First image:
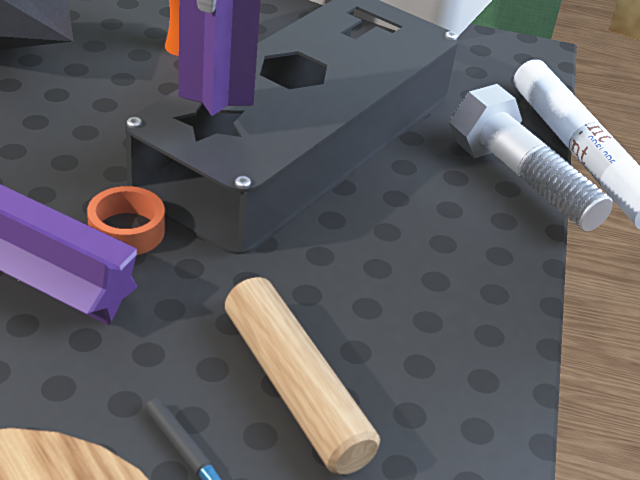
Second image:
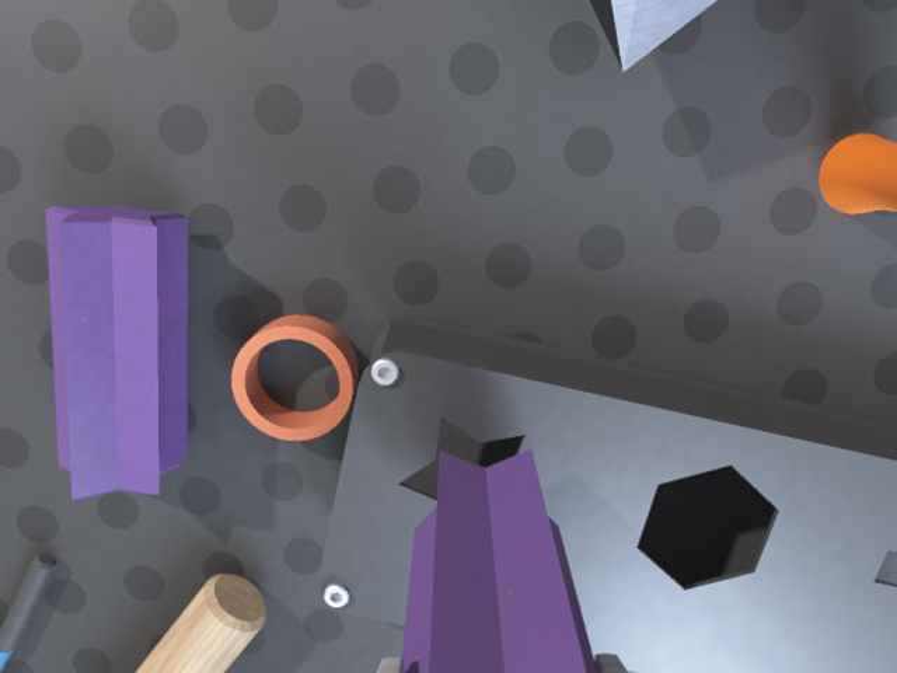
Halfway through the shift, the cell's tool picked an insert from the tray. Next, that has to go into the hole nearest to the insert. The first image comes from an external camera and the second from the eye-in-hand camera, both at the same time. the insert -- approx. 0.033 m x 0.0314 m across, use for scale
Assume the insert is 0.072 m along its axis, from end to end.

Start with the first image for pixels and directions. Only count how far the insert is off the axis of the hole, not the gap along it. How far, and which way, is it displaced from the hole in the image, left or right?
2.2 mm right

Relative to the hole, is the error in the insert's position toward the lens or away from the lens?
Away from the lens

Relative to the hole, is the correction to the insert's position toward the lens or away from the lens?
Toward the lens

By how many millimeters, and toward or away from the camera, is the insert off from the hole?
2.8 mm away from the camera.

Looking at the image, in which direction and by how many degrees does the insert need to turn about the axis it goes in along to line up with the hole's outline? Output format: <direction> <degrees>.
clockwise 14.5
